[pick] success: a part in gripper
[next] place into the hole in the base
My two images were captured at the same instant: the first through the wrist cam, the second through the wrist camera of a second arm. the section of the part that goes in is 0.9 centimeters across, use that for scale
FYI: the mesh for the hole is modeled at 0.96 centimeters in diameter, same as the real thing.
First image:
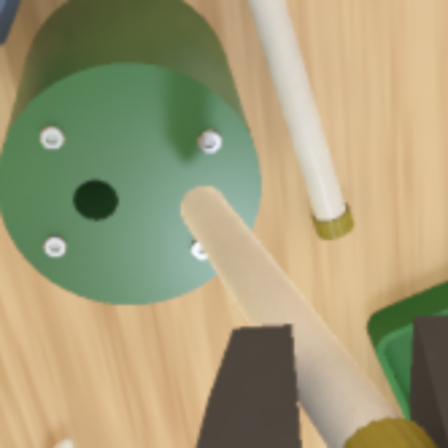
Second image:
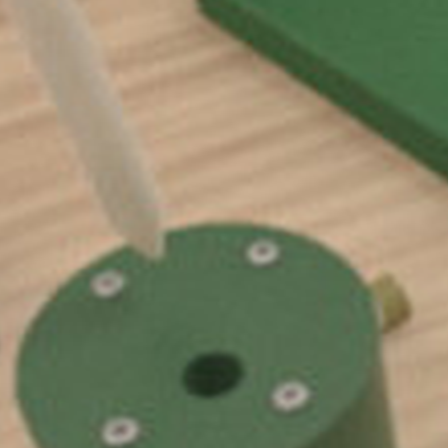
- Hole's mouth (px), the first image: [95, 200]
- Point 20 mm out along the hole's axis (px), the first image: [93, 245]
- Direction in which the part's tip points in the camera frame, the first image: [-0.21, -0.43, 0.88]
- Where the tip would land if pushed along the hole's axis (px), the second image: [166, 292]
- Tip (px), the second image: [155, 256]
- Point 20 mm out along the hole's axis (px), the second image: [185, 277]
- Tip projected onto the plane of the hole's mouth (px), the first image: [191, 179]
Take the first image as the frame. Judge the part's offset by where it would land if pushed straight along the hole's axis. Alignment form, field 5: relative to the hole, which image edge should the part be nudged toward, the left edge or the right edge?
Left edge
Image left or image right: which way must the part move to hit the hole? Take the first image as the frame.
Image left
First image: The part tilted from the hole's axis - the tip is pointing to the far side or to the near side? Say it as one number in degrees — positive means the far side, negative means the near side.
7.2
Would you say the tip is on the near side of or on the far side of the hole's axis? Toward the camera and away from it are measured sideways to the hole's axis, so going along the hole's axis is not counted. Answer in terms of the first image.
Near side
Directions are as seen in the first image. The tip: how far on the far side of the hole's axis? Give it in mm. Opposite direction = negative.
-3.9
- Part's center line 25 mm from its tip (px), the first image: [224, 237]
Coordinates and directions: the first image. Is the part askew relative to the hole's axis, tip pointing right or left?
Left
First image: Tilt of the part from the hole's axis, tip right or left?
Left
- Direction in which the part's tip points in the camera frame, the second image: [0.23, 0.74, 0.63]
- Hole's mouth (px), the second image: [212, 374]
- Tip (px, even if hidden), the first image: [193, 195]
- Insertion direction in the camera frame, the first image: [-0.06, -0.55, 0.83]
